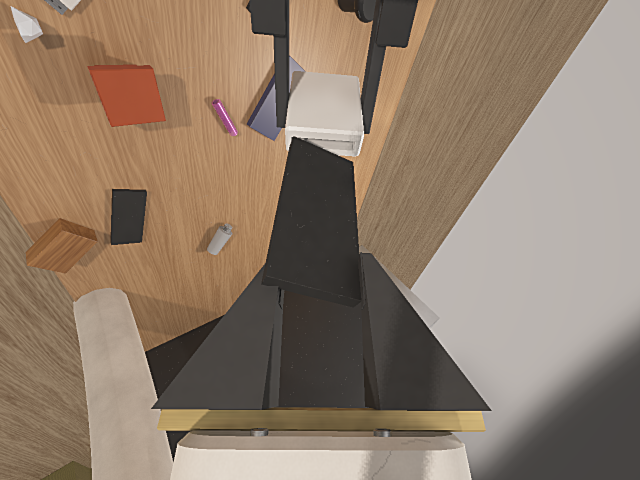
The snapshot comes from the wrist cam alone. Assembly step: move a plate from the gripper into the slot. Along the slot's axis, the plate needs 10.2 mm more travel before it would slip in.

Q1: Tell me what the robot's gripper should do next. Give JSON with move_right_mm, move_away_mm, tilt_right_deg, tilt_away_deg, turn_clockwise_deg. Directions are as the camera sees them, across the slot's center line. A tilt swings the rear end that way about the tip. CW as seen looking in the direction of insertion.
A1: {"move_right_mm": 0.2, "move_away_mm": 1.3, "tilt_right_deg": 1, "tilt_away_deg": 10, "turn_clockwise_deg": -20}

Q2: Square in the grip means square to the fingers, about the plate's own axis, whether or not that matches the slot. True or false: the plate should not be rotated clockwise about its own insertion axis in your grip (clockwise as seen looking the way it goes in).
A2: True
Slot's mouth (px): [322, 144]
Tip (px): [322, 153]
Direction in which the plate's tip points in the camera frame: [0.03, -0.77, 0.64]
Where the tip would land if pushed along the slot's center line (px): [322, 142]
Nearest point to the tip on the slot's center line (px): [322, 155]
